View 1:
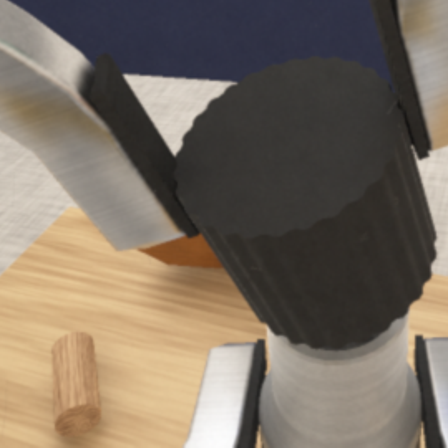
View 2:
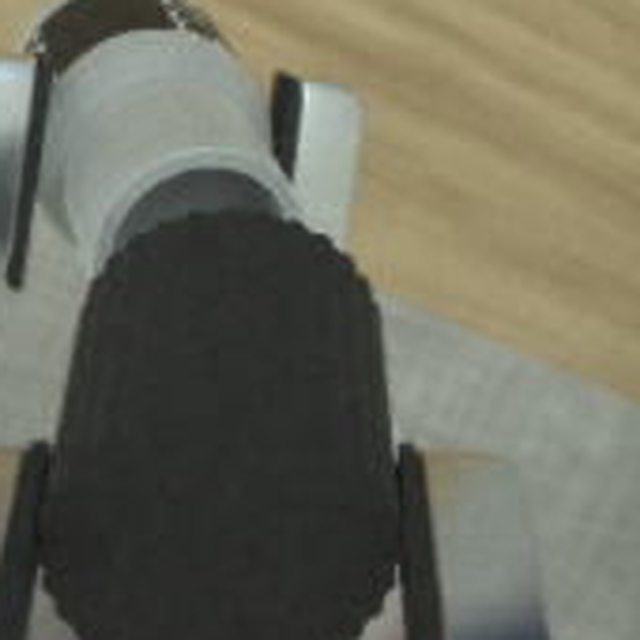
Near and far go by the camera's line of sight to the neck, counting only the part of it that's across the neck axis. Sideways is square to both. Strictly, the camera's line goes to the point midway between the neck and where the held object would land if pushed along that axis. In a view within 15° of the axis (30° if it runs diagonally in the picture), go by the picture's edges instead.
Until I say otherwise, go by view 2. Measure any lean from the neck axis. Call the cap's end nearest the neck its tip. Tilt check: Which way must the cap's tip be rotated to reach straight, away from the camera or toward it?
The tip must be rotated 3° away from the camera.
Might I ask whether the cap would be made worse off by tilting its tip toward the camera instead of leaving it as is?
Yes
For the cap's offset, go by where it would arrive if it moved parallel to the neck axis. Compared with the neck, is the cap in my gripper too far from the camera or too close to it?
It's too far from the camera.
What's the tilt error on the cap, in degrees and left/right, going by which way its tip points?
18° right
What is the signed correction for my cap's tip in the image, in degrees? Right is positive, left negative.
-18°
